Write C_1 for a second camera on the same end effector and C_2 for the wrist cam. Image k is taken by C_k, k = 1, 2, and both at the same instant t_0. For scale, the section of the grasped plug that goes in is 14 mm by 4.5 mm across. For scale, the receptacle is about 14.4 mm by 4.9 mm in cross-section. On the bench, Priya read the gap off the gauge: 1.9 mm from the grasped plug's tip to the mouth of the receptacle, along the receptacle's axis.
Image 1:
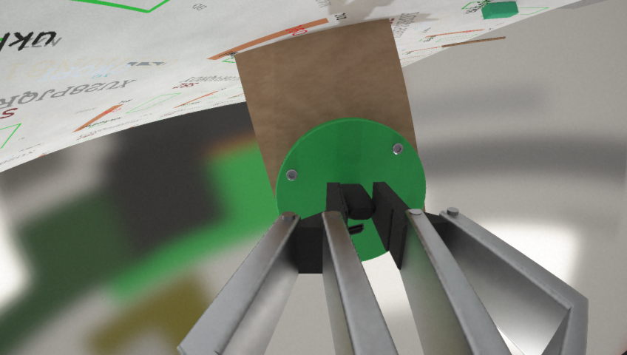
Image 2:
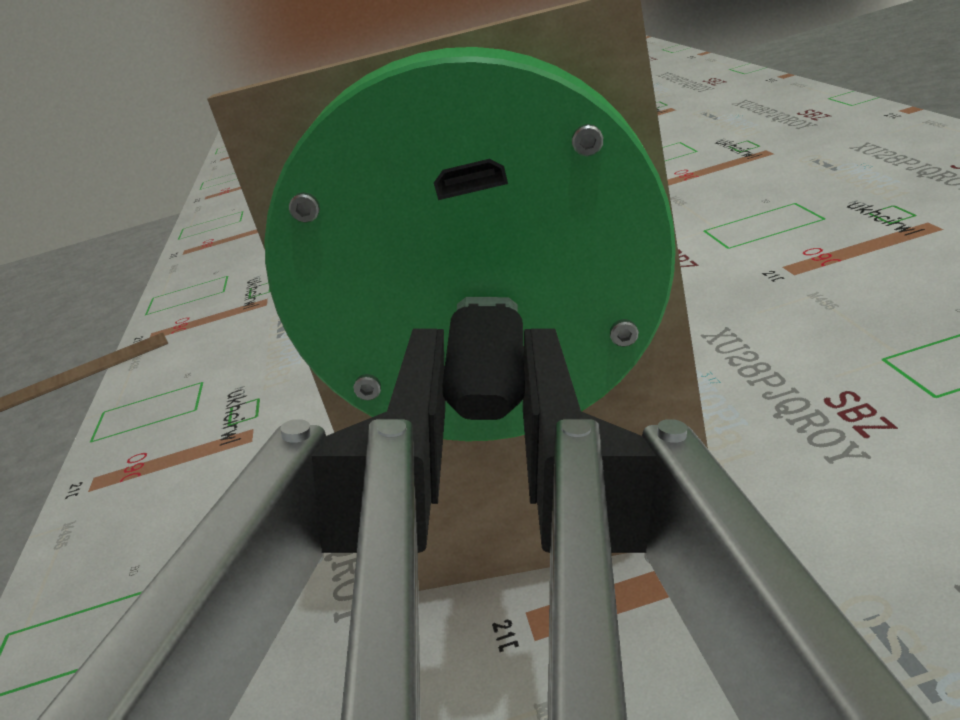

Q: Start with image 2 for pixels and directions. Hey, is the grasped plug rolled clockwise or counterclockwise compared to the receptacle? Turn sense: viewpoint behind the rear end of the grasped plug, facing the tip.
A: clockwise
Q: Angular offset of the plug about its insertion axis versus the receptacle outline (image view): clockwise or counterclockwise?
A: clockwise
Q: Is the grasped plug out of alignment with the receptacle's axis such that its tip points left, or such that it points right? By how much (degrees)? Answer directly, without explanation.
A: right, 0.8°
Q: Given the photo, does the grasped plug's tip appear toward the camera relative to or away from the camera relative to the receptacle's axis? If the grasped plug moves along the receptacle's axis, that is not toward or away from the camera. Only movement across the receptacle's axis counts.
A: away
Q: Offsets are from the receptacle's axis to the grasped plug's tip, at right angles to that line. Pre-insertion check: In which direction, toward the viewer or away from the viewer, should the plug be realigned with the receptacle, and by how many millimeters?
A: Toward the viewer, 30 mm
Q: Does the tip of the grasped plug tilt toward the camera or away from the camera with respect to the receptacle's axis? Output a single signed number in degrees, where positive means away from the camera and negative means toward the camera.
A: -2.1
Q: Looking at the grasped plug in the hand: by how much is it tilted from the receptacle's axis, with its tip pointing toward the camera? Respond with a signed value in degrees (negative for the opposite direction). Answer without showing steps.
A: 2.1
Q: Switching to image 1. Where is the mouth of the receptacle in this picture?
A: (351, 230)
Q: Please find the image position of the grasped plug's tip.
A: (347, 186)
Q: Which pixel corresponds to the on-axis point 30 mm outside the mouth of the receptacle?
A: (359, 255)
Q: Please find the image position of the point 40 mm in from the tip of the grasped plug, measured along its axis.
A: (360, 211)
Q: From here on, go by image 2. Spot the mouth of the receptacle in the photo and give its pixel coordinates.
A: (469, 178)
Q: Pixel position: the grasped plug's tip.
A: (487, 305)
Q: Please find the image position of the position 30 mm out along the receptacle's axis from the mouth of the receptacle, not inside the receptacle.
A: (466, 223)
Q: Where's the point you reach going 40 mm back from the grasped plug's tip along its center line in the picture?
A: (483, 397)
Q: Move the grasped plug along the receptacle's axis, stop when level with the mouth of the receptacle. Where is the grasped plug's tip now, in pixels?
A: (487, 301)
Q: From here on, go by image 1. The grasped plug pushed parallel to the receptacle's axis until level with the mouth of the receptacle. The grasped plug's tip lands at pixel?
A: (347, 185)
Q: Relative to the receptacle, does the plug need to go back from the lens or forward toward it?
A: Back from the lens, 29 mm.
